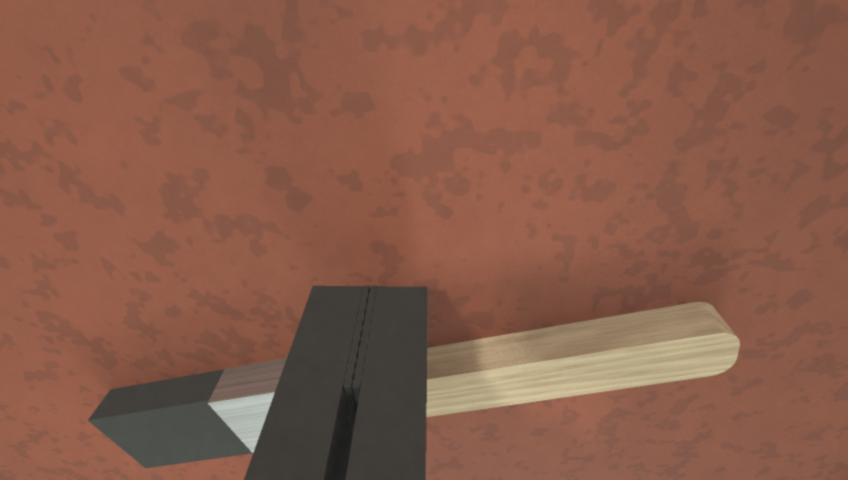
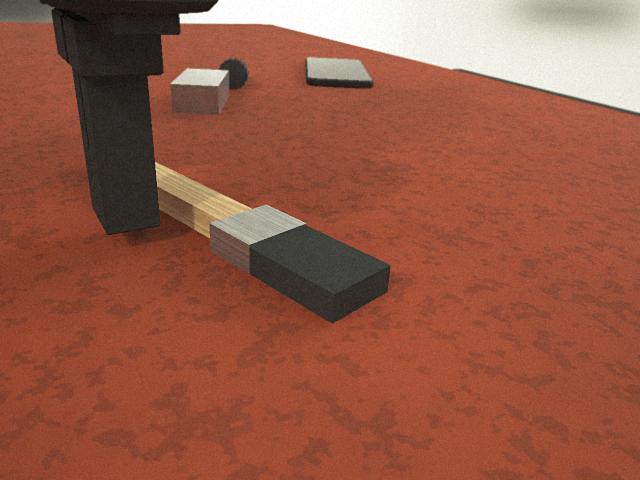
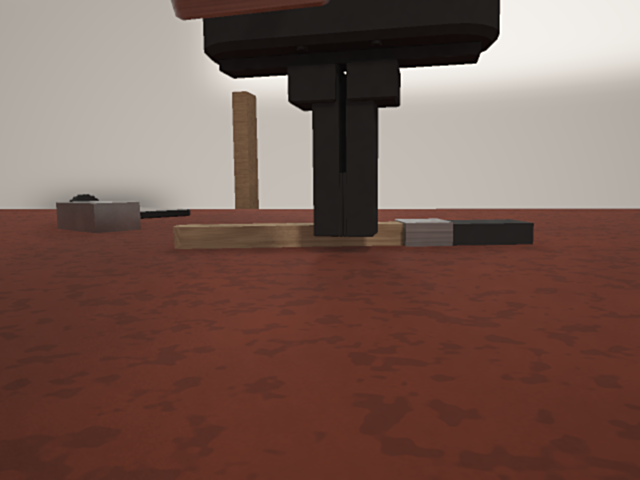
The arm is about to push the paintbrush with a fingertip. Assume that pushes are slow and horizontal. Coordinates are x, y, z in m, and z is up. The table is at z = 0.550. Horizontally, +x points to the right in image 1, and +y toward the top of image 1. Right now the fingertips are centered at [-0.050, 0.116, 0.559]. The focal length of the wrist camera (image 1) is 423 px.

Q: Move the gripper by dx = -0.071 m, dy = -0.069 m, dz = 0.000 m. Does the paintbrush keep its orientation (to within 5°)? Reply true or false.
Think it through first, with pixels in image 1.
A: The push goes from [373, 315] to [190, 450].
In image 1, it goes mostly left.
The center of mass is at [354, 394]. Projected to the push's height, it's at [352, 401].
The push's line passes above the center of mass.
Pushing left, above the center of mass, turns it counterclockwise.
Answer: false

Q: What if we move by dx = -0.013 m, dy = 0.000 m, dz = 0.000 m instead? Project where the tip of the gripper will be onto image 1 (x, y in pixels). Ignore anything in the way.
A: [326, 314]
